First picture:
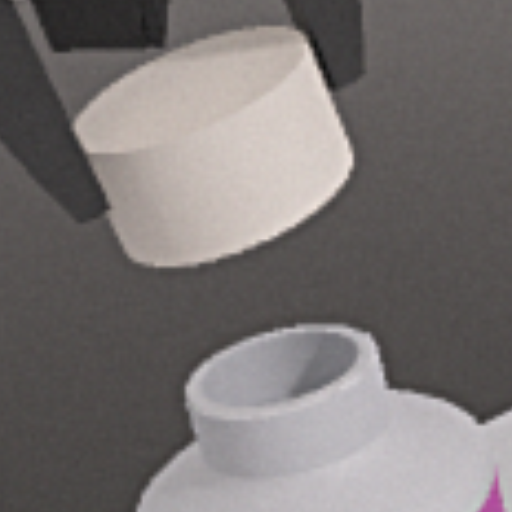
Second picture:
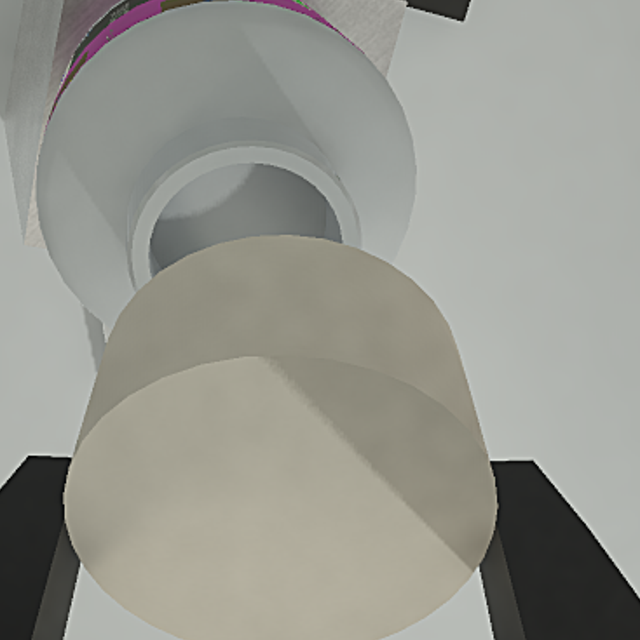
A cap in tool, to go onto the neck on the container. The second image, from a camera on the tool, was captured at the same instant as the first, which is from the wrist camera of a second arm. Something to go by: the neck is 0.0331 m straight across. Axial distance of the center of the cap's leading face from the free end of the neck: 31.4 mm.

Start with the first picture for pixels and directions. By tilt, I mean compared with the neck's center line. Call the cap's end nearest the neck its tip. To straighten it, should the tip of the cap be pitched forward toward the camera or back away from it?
The tip should be pitched forward toward the camera.

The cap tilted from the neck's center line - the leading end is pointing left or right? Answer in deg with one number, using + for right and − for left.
+8.2

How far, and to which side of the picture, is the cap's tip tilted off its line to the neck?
8.2° to the right

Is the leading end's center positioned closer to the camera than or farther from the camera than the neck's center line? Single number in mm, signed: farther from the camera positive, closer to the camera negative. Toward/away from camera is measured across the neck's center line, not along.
-1.9

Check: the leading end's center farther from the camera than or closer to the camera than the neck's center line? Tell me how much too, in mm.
closer, 1.9 mm
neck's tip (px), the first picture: [279, 367]
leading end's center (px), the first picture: [237, 198]
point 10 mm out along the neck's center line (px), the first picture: [265, 314]
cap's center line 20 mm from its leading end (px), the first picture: [189, 90]
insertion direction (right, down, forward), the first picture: [0.21, 0.85, 0.48]
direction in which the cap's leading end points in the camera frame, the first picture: [0.33, 0.76, 0.56]
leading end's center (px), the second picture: [281, 394]
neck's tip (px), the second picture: [246, 255]
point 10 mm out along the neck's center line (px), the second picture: [255, 288]
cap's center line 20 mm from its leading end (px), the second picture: [280, 527]
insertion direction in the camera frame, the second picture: [-0.16, -0.41, 0.90]
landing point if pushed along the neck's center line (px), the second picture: [246, 268]
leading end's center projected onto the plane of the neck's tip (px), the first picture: [283, 371]
